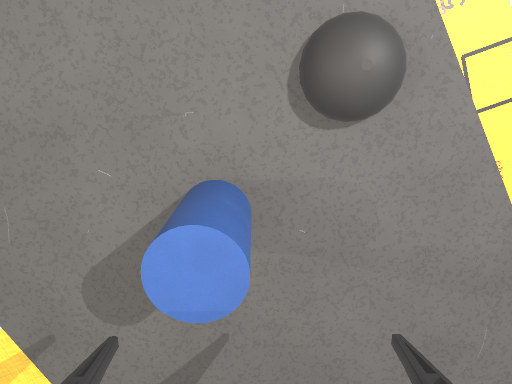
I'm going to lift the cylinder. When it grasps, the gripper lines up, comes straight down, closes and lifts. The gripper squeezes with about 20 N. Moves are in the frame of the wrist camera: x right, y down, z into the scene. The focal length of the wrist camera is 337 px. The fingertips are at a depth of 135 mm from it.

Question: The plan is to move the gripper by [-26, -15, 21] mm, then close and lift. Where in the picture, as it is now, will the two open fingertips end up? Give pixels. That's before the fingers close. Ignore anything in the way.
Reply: [81, 287] and [317, 285]

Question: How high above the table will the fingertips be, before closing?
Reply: 76 mm

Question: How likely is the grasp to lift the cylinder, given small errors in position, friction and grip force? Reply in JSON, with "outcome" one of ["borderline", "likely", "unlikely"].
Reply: {"outcome": "likely"}
